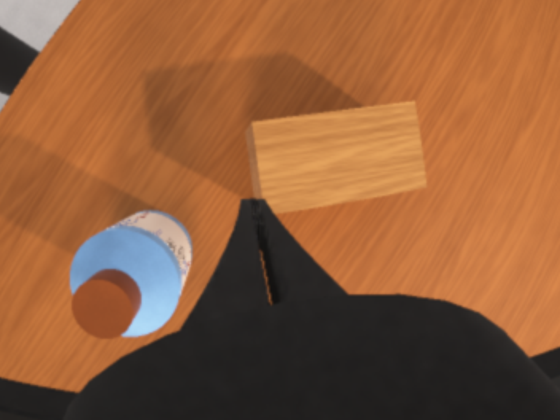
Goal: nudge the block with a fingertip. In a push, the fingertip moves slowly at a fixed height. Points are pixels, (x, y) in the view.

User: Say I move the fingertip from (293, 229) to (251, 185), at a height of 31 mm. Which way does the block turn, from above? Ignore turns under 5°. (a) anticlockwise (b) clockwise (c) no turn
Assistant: b
